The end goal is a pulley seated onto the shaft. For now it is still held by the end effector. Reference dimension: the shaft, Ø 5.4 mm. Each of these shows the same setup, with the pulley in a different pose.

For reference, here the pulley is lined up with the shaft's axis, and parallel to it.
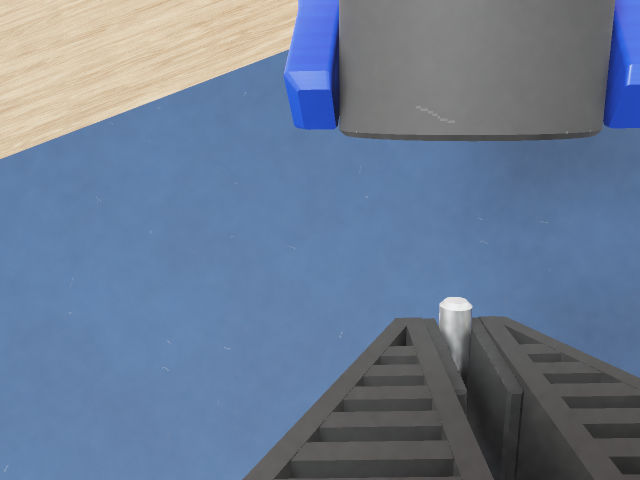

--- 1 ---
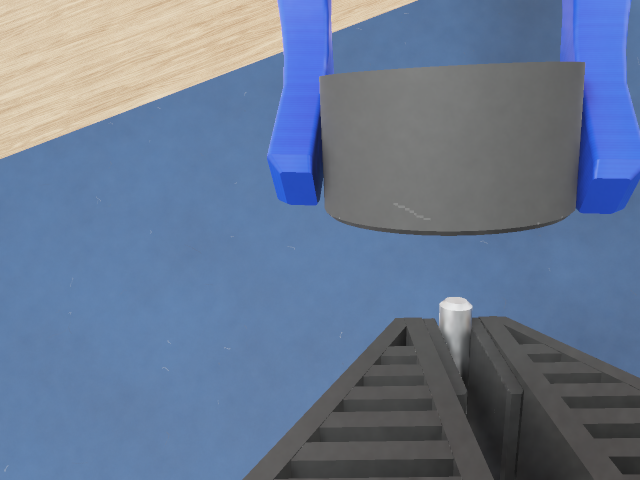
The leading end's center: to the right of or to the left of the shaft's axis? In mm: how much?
2.5 mm left

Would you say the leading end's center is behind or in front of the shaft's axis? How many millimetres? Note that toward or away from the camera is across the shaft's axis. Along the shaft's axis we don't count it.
0.1 mm behind

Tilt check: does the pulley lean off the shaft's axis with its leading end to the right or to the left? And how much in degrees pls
2° right

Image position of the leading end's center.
(444, 207)

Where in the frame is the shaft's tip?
(456, 300)

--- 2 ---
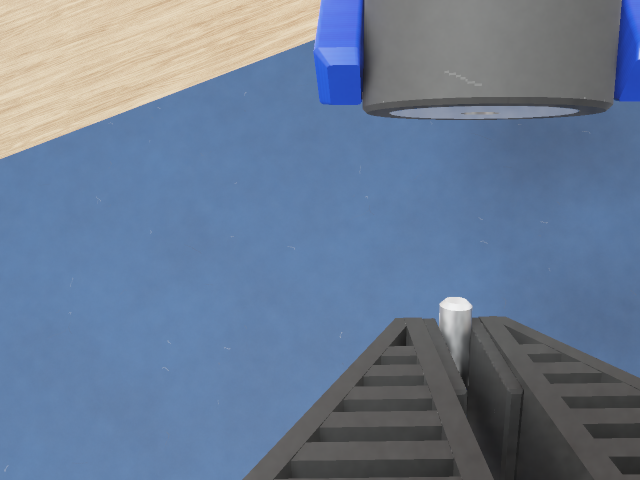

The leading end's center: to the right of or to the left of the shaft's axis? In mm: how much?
2.4 mm right

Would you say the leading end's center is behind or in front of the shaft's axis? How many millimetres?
6.5 mm behind

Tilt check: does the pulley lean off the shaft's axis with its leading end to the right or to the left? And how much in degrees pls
0°

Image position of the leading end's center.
(480, 113)

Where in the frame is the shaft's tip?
(456, 300)

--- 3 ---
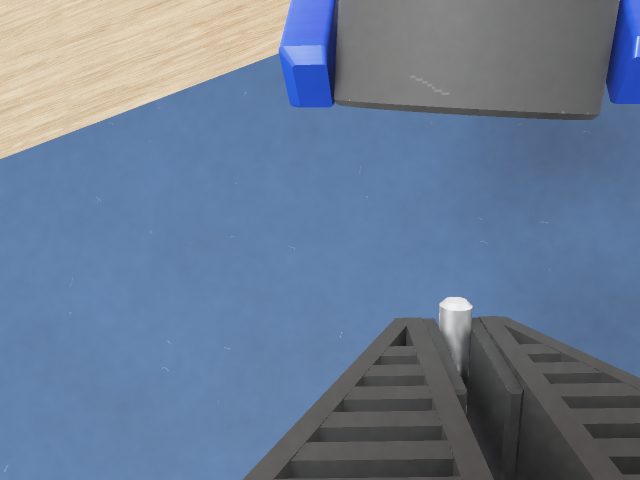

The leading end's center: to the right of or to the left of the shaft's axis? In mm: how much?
0.8 mm left

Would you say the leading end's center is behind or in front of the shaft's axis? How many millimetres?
1.4 mm in front

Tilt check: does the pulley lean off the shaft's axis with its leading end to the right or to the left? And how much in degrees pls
4° left

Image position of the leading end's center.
(459, 111)

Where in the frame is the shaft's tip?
(456, 300)
